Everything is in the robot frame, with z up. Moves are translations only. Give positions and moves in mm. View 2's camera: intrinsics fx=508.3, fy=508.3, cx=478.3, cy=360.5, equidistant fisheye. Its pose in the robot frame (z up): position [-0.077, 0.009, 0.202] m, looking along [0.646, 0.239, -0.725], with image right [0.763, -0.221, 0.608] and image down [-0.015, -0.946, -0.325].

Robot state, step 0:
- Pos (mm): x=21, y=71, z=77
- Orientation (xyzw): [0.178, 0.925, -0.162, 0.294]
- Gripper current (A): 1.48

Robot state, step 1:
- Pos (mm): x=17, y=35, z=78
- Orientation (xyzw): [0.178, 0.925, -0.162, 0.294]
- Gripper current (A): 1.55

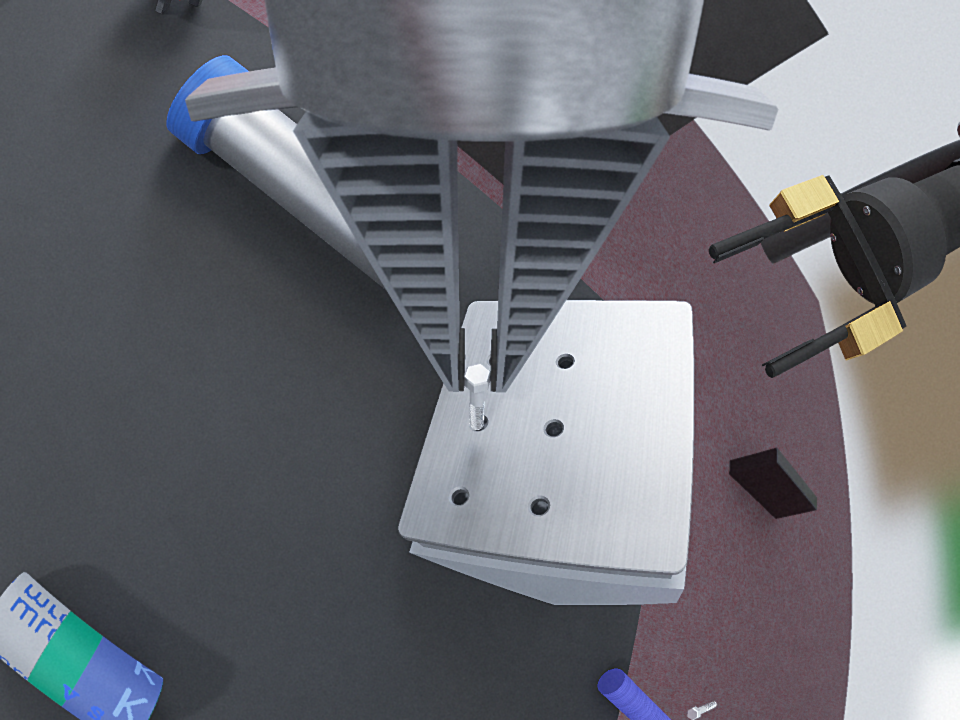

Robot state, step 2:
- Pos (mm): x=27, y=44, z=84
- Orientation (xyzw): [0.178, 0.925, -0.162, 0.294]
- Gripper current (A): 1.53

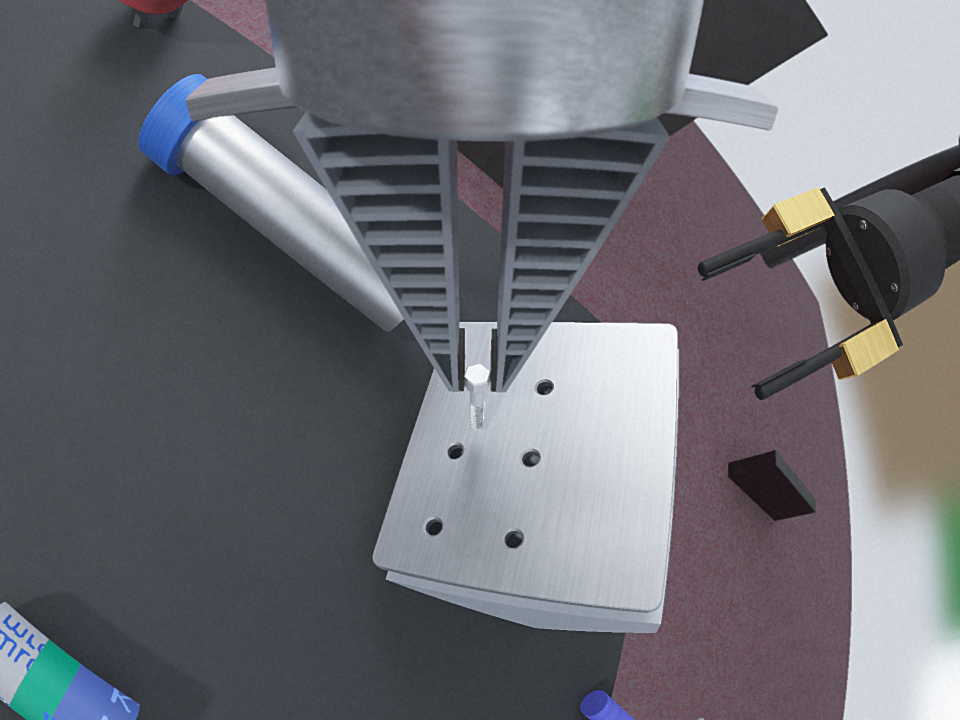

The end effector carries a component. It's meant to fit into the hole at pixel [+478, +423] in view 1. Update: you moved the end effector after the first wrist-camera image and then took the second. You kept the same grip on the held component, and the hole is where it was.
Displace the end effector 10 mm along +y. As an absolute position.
x=27, y=54, z=84
